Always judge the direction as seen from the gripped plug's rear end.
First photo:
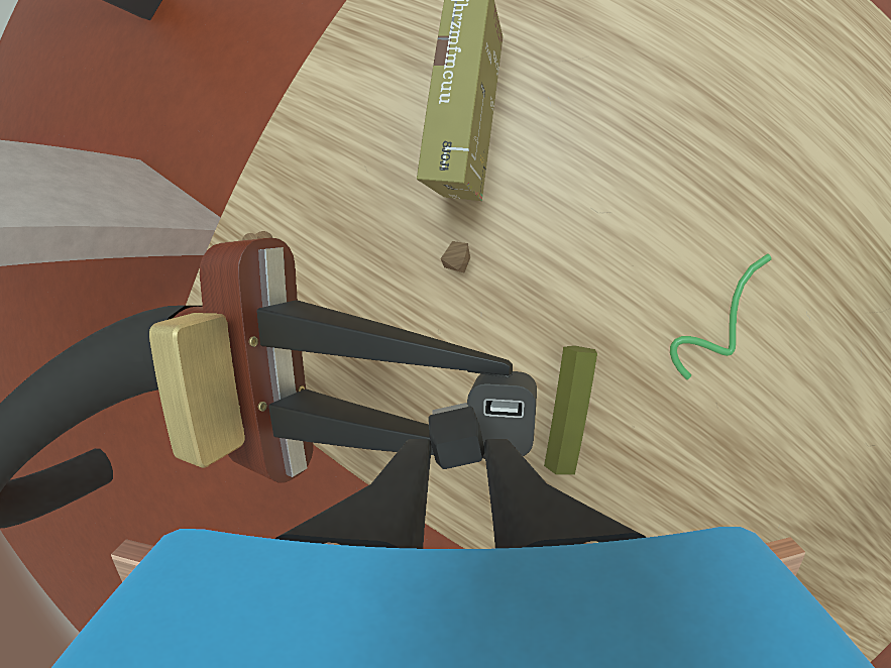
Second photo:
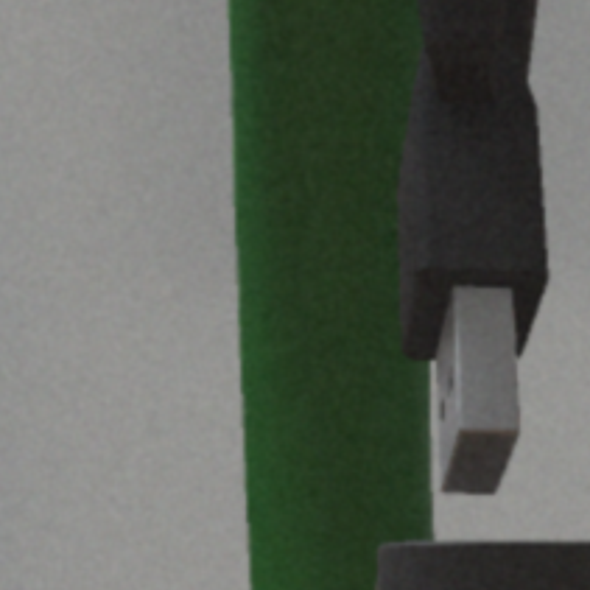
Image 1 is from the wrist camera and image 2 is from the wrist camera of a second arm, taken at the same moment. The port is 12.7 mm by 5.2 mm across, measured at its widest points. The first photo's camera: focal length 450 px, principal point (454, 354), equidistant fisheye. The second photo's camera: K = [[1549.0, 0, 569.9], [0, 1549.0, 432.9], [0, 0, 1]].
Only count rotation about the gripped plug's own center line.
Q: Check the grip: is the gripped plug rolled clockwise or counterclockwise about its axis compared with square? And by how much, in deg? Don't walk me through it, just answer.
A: Counterclockwise, 12 deg
